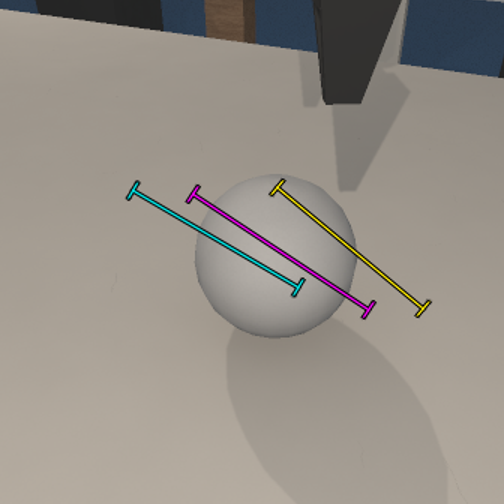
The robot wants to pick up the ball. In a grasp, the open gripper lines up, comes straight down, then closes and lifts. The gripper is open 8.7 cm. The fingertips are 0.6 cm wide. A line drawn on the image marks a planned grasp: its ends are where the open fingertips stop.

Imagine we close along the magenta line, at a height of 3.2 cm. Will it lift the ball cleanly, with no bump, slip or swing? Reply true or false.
true
